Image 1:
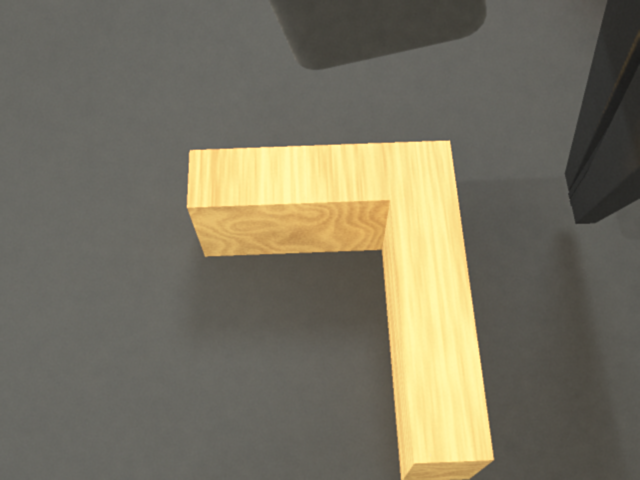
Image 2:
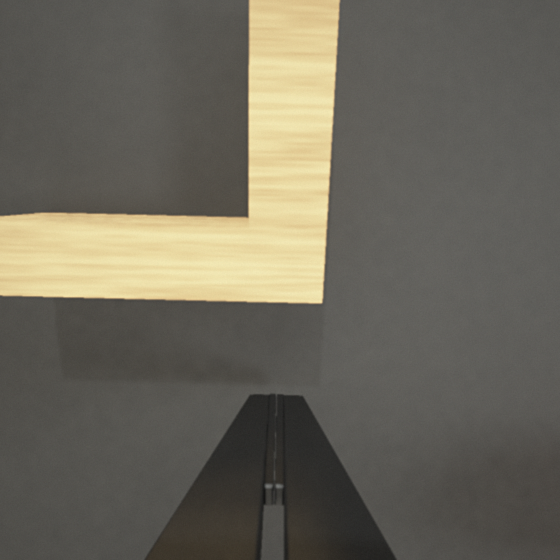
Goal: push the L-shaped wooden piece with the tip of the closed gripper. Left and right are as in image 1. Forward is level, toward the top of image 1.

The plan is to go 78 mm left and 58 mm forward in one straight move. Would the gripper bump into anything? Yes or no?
No
